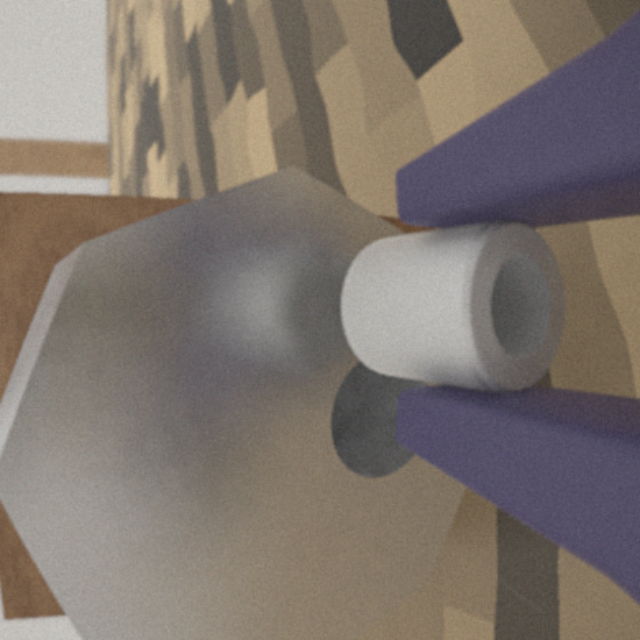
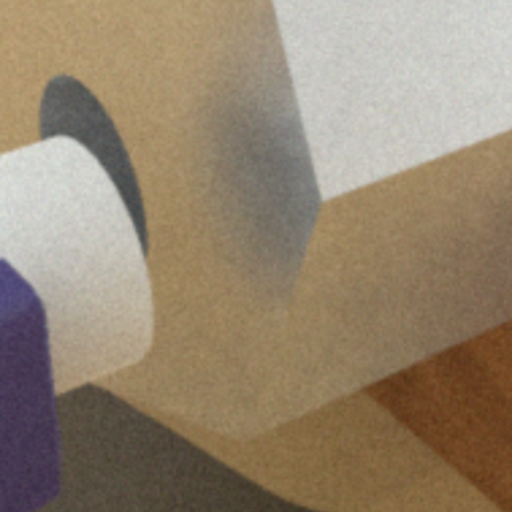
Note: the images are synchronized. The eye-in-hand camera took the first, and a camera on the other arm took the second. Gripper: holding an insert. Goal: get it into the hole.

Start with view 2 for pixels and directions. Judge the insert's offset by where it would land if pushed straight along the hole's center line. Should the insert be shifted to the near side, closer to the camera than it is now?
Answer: No

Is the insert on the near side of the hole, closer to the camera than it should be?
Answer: Yes

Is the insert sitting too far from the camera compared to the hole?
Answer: No

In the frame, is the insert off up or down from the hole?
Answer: down

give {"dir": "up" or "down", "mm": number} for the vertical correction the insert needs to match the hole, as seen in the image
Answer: {"dir": "up", "mm": 5}

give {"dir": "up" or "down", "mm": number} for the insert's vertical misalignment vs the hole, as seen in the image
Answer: {"dir": "down", "mm": 5}
